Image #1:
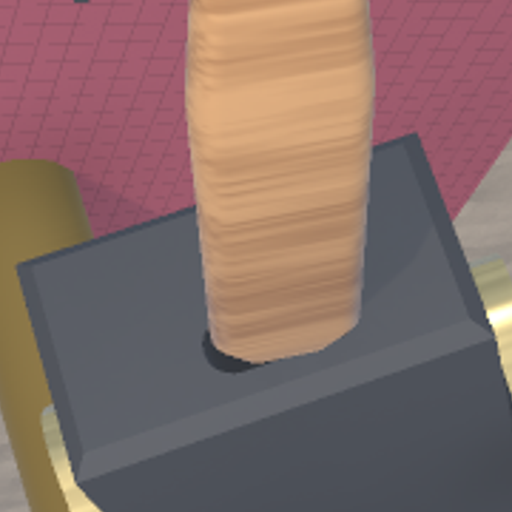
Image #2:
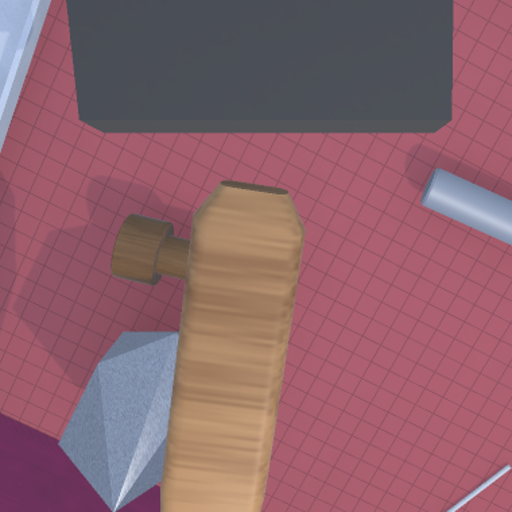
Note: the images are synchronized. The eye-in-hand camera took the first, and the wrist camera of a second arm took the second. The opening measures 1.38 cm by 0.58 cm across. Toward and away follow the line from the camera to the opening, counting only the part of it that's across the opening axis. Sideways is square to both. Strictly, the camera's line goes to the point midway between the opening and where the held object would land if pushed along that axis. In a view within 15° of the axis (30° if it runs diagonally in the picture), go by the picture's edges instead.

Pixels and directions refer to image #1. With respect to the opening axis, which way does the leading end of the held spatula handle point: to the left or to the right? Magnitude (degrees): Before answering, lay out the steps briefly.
Leading end at (286, 343)
30 mm back along its center line: (282, 148)
If it were straight, that would be at (202, 165)
The difference has a component of 79.8 px to the right
At about 15.15 px/mm, that's 79.8 / 15.15 = 5.3 mm
Its tail end leans asin(5.3 / 30) = 10° that way, so its leading end points to the left
Final answer: Left, 10°
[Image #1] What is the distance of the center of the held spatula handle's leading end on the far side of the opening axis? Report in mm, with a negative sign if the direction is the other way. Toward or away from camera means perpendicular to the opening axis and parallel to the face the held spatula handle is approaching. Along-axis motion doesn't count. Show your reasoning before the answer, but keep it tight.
Image #1: leading end at (286, 343), opening at (280, 327)
Image #2: leading end at (254, 187), opening at (262, 122)
Let g be the gap along the axis, d the offset away from image #1's camera, and s the offset to the right in image #1
s ≈ -0.1 mm
In image #1 it looks -1.4 mm out along the axis: 0.44 g + 0.9 d = -1.4
In image #2 it looks 6.8 mm out along the axis: 0.98 g - 0.19 d - 0.06 s = 6.8
Solving: g = 6.1 mm, d = -4.5 mm
Final answer: -4.5
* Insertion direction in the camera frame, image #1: [0.01, 0.38, 0.93]
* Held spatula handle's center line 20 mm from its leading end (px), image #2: (231, 356)
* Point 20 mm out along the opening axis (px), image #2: (271, 291)
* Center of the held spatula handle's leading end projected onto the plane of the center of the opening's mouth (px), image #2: (251, 131)
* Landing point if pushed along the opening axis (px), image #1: (299, 371)
